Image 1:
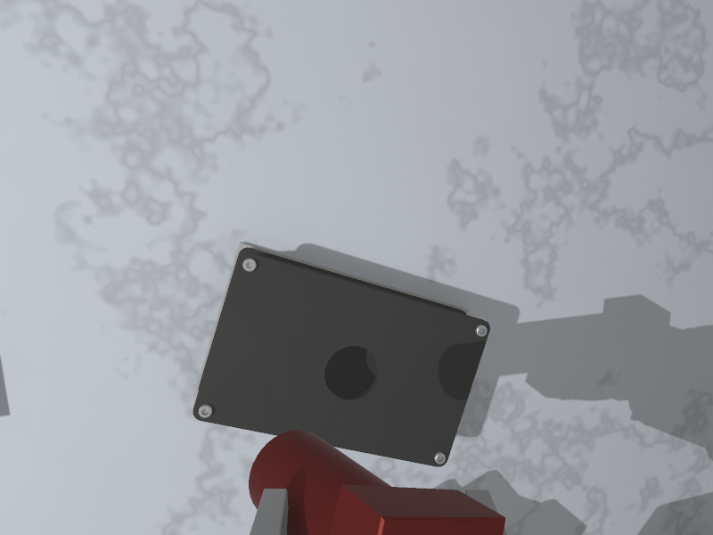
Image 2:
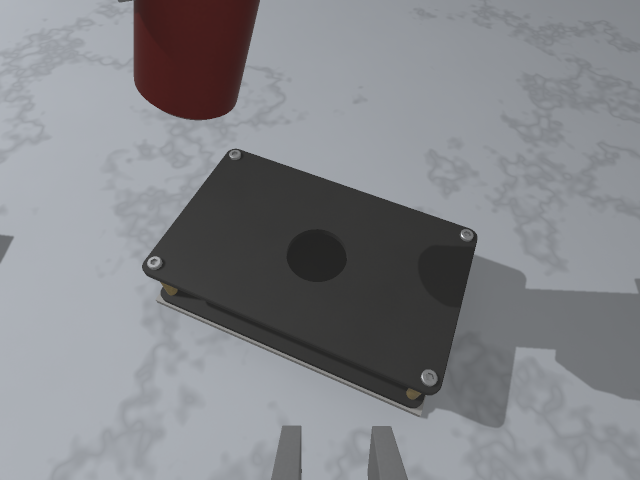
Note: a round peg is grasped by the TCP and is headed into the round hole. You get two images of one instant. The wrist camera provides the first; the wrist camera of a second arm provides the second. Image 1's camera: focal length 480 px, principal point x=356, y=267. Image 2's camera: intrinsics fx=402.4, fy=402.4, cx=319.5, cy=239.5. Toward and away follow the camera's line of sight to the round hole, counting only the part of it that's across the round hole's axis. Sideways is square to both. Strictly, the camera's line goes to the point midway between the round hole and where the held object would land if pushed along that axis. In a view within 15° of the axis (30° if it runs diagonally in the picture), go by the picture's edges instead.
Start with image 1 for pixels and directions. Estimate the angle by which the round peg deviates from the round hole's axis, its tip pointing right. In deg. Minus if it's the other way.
-19
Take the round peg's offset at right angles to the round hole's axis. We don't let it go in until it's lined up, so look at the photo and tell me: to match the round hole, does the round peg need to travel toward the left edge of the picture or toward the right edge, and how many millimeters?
Toward the right edge, 36.4 mm
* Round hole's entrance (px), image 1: x=352, y=373
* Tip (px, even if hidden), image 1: x=289, y=472
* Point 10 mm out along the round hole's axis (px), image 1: x=356, y=380
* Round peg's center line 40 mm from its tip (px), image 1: x=354, y=533
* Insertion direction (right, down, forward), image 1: [-0.23, -0.12, 0.97]
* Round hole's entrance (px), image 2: x=317, y=254
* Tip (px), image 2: x=187, y=92
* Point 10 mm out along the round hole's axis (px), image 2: x=317, y=242
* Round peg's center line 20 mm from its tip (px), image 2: x=195, y=22
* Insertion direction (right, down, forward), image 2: [-0.04, 0.54, 0.84]
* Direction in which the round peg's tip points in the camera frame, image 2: [-0.34, 0.57, 0.75]
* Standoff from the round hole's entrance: 0.0832 m
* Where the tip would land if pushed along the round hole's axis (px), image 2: x=231, y=247
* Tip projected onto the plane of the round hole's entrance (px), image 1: x=272, y=380
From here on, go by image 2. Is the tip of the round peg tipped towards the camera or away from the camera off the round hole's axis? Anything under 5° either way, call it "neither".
neither
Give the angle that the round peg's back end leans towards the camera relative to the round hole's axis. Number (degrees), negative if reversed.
-2
